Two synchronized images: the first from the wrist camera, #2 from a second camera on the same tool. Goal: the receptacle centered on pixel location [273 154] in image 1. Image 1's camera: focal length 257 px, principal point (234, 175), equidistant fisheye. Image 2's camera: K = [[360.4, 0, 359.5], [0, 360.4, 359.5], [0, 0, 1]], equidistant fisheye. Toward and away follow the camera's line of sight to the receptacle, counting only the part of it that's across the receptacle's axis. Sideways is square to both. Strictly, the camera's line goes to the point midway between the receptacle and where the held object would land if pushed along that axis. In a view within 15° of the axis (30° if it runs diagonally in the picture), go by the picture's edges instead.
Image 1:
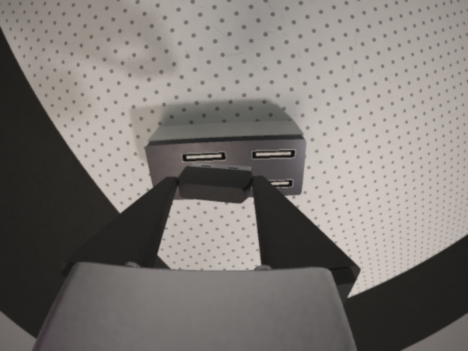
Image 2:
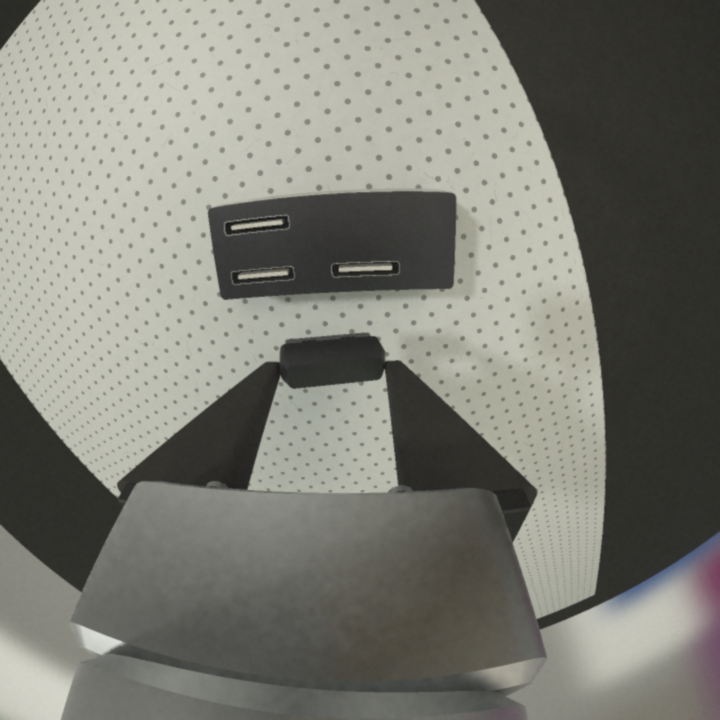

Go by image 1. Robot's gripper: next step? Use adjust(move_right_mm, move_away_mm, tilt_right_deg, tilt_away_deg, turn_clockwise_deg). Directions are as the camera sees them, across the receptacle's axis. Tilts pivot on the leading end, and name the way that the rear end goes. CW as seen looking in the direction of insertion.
adjust(36.1, 21.3, 10, 1, -2)
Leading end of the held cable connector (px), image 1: (221, 169)
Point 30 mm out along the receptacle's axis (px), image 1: (279, 172)
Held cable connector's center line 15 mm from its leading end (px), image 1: (214, 183)
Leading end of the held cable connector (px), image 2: (327, 343)
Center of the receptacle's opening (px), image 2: (262, 275)
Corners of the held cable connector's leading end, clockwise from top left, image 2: (284, 339), (370, 331), (370, 346), (285, 354)
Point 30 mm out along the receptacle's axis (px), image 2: (246, 292)
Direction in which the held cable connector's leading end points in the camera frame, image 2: [-0.19, -0.46, 0.87]
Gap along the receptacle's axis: 54 mm
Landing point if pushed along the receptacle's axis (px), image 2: (335, 299)
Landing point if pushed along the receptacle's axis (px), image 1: (223, 136)

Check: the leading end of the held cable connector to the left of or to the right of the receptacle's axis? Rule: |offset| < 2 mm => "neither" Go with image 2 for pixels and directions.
Right
